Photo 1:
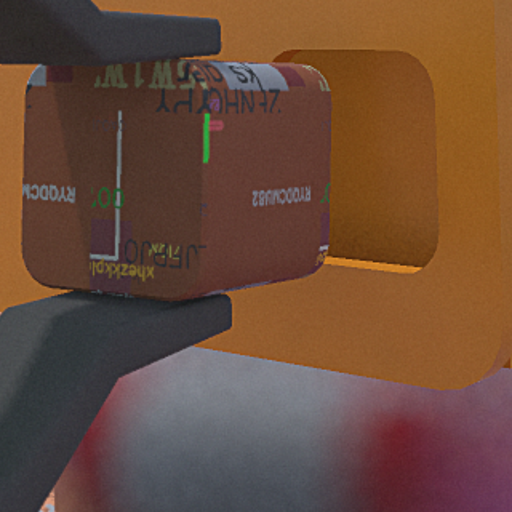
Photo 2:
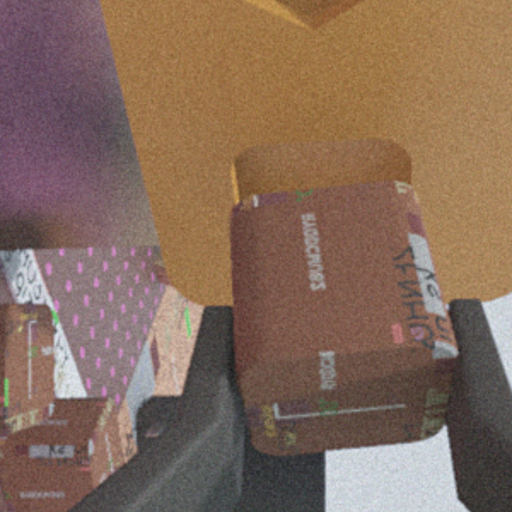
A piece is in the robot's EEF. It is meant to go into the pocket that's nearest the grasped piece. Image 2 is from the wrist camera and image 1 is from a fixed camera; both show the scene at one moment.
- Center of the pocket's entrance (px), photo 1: [347, 158]
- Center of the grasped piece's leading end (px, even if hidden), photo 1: [242, 167]
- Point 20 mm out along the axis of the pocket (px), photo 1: [261, 175]
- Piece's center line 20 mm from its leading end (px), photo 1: [159, 173]
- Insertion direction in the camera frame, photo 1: [0.62, -0.06, 0.78]
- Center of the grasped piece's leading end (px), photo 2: [324, 246]
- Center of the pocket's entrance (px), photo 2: [322, 212]
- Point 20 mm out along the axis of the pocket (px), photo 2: [323, 285]
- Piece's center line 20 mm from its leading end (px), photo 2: [338, 344]
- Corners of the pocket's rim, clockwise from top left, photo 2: [227, 146], [413, 136], [407, 270], [246, 275]
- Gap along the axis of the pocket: 16.8 mm
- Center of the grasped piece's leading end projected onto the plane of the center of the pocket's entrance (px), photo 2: [323, 186]
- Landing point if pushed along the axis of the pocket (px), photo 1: [315, 154]
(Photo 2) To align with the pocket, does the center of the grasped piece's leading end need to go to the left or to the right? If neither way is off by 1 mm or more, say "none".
none
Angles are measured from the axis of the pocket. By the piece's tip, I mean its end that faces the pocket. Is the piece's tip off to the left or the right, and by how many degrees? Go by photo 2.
The left, 6°
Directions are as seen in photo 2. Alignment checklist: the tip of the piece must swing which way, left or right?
right
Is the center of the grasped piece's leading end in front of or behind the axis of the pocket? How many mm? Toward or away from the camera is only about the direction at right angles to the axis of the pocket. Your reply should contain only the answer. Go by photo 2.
6.5 mm in front
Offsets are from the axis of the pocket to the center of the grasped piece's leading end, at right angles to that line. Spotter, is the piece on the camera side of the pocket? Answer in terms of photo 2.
Yes
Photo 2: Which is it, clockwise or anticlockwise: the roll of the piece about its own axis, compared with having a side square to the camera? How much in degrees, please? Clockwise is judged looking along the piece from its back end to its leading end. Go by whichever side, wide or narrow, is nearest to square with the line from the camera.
4° clockwise
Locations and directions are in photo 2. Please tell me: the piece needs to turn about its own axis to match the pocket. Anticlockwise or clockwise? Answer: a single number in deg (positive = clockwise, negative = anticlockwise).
0
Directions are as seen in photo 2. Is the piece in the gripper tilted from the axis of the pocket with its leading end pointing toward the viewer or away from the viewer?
Toward
